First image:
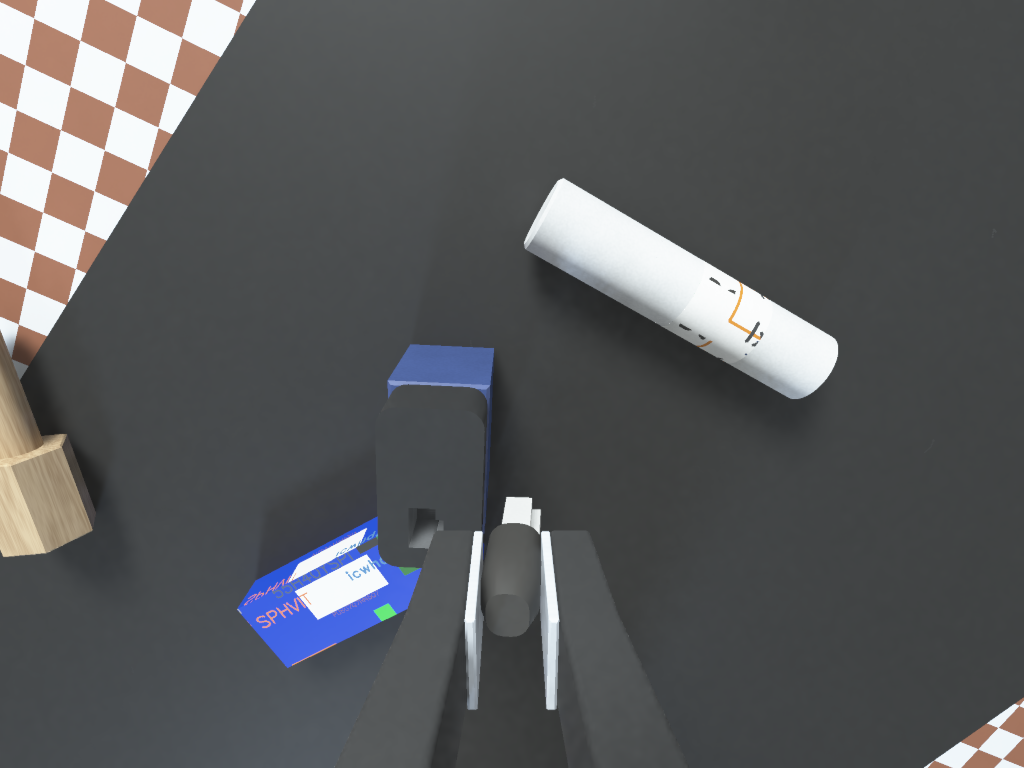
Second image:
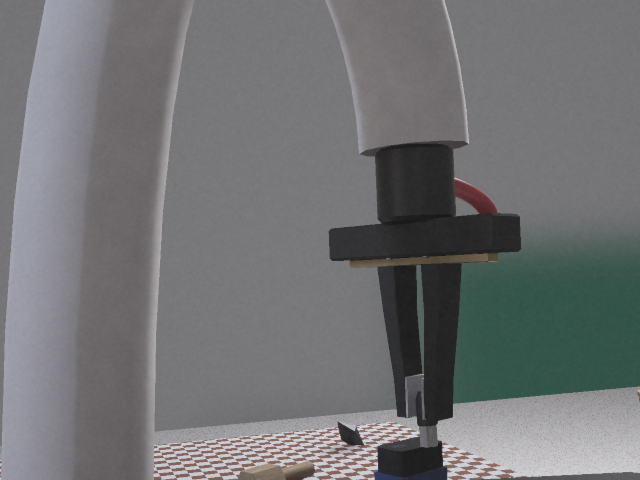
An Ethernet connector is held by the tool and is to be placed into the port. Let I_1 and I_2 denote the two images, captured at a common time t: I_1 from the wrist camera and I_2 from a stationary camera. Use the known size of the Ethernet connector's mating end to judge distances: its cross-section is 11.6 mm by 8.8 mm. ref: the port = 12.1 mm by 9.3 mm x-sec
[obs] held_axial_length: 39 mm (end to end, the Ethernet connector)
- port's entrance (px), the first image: (421, 528)
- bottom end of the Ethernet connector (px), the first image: (519, 517)
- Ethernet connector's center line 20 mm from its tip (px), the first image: (514, 561)
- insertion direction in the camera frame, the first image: [0.00, -0.31, 0.95]
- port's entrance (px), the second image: (397, 446)
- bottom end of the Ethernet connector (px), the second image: (429, 446)
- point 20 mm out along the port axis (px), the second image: (396, 418)
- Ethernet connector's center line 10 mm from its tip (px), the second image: (428, 432)
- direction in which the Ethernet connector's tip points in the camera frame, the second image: [0.07, 0.99, -0.10]
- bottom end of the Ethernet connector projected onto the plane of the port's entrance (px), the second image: (429, 449)
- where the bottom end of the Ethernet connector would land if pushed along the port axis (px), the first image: (519, 512)
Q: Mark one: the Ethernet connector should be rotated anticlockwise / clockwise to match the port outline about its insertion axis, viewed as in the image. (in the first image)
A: clockwise
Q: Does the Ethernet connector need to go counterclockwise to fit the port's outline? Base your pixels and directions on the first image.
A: No
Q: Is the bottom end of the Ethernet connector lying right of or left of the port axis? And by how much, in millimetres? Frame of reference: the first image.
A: 25.1 mm right
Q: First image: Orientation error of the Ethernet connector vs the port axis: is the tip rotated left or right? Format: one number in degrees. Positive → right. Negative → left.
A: 4
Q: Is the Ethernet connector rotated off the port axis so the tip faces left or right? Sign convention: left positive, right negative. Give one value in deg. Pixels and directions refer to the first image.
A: -4
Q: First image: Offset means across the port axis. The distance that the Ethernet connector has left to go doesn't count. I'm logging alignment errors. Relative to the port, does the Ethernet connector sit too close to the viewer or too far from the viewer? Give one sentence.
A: It sits too close to the viewer.
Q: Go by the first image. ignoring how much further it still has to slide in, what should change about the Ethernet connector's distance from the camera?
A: make it farther
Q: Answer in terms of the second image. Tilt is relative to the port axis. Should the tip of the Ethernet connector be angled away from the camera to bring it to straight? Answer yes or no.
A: yes
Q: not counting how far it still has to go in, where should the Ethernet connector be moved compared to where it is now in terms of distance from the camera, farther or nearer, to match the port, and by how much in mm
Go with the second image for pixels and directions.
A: farther, 13.2 mm
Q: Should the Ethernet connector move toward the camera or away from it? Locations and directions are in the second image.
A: away
